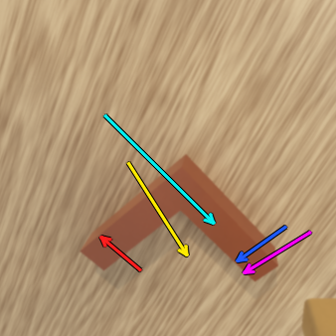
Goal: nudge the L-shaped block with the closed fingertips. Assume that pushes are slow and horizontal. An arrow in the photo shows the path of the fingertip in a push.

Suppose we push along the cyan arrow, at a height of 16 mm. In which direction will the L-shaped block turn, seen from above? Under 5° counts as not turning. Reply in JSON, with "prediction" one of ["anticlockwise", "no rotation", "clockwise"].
{"prediction": "clockwise"}
